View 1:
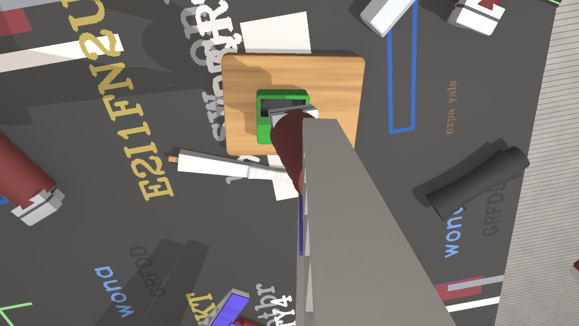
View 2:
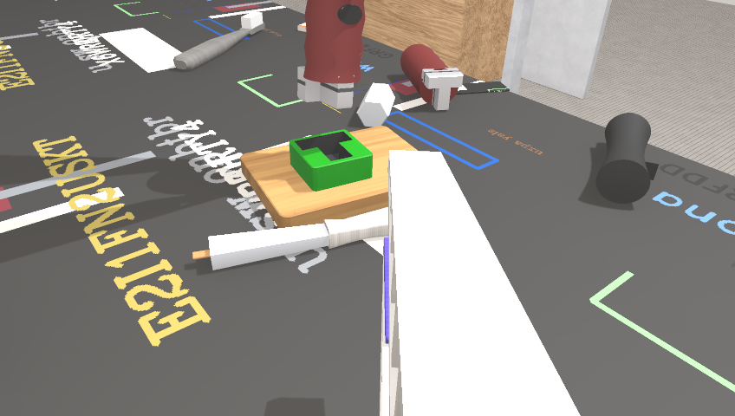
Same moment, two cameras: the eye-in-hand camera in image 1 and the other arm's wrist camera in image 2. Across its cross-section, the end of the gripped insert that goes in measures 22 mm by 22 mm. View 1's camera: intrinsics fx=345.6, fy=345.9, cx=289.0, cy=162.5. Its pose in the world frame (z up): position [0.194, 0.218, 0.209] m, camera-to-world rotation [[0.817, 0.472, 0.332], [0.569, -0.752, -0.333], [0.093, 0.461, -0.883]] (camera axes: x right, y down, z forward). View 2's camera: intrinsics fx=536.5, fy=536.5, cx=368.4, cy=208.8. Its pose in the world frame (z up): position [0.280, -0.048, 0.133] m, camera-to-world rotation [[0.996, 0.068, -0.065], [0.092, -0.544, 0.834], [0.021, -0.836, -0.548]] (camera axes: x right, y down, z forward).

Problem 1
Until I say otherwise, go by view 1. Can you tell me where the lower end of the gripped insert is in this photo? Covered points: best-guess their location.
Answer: (290, 127)

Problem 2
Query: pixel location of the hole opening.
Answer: (282, 120)

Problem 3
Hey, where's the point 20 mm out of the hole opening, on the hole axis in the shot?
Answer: (285, 134)

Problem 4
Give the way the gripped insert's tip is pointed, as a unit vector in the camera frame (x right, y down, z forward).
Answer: [-0.21, -0.36, 0.91]

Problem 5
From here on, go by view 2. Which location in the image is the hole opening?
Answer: (330, 147)

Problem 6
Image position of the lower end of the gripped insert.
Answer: (331, 102)

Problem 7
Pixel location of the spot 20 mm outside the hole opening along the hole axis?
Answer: (329, 105)

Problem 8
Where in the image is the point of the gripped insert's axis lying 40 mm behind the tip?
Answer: (335, 5)

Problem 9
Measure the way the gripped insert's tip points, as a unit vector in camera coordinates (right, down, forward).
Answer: [-0.07, 0.90, 0.42]

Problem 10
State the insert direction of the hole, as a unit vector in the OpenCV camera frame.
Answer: [-0.02, 0.84, 0.55]

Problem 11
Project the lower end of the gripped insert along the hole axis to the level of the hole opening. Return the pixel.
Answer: (332, 142)

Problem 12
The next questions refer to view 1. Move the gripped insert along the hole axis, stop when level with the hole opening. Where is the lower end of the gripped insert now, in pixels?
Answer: (287, 114)

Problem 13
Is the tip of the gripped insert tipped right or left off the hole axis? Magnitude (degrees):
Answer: left, 8°

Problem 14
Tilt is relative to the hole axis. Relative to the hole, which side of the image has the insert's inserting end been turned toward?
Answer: Left

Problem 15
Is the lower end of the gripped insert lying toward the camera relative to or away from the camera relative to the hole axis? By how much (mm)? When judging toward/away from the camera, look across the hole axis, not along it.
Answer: toward, 2.8 mm

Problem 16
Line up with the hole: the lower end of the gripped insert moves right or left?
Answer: left

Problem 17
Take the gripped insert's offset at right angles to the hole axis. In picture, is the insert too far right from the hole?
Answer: Yes

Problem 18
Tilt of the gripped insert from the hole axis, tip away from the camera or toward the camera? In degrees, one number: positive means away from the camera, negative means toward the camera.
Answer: 4

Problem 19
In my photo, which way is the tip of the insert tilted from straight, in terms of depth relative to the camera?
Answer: Away from the camera

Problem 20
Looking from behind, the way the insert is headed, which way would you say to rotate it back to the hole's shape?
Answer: Clockwise.

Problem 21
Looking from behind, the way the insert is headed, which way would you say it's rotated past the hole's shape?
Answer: Counterclockwise.

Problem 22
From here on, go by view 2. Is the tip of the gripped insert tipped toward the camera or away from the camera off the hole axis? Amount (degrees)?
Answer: toward, 8°

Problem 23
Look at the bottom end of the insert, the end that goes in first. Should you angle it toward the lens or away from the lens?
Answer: away
